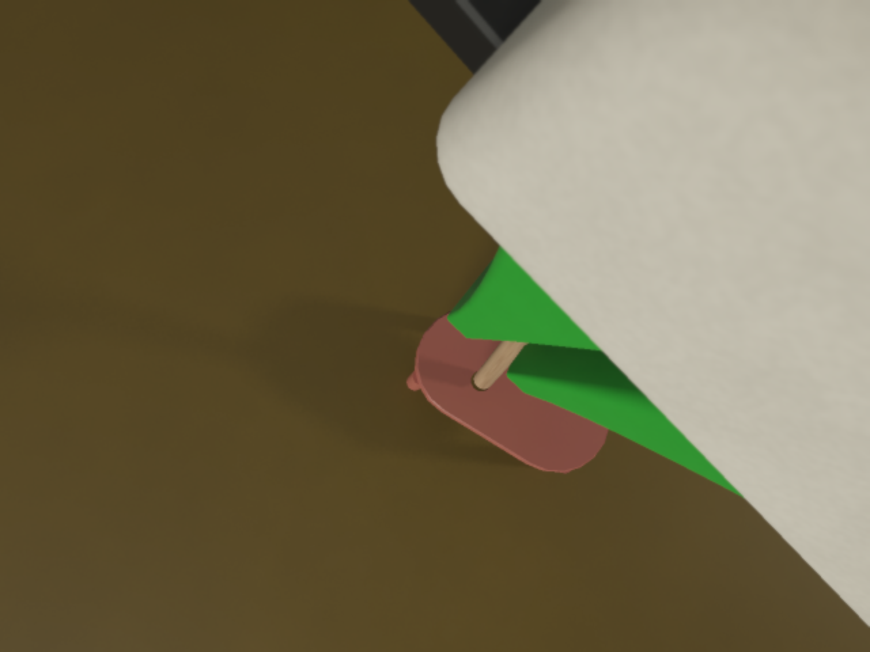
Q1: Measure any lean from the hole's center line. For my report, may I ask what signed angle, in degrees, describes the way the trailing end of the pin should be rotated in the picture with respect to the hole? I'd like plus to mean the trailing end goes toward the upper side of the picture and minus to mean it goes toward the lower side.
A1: -11°

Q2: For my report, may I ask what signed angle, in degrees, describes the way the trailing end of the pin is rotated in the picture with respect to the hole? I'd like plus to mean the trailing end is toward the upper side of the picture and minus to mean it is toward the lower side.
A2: +11°

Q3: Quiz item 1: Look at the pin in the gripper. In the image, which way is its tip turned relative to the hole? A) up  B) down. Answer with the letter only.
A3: B

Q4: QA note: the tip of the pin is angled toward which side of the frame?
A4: Left

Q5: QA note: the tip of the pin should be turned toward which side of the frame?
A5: Right
